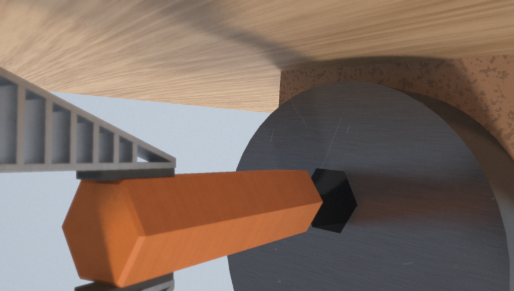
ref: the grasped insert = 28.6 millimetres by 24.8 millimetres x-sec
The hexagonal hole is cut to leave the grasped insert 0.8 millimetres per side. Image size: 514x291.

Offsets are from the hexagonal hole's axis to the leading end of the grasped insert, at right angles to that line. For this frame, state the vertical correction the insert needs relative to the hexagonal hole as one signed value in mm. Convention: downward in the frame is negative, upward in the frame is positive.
-1 mm
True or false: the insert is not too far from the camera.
False
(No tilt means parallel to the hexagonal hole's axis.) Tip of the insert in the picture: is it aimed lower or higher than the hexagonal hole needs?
higher
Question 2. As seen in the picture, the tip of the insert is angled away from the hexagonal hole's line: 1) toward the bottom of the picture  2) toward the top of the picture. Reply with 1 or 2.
2
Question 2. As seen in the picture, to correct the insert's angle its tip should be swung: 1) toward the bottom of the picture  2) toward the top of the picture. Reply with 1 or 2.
1
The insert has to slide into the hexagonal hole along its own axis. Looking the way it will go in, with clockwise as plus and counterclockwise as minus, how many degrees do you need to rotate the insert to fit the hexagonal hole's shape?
+4°
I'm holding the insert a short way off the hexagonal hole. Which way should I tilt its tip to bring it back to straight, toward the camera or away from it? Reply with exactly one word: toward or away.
toward
